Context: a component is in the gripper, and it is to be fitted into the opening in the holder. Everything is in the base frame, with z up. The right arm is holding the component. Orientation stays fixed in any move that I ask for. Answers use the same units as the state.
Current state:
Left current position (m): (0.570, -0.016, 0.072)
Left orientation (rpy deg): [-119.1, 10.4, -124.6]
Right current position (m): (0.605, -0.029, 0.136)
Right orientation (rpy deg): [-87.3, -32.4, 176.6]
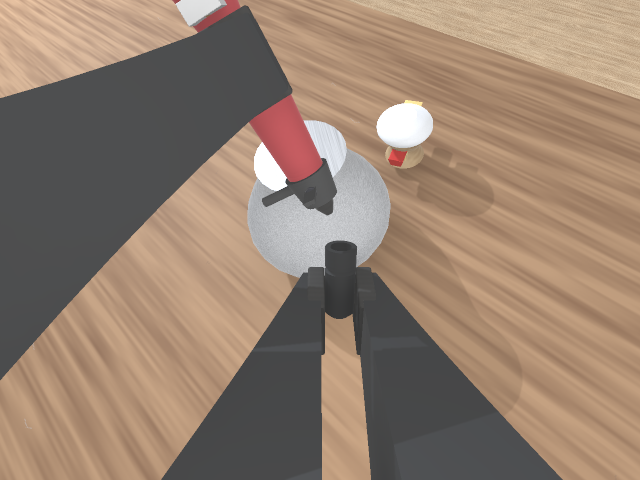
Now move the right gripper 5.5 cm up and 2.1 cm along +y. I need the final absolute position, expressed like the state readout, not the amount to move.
(0.605, -0.008, 0.191)
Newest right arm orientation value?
[-87.3, -32.4, 176.6]
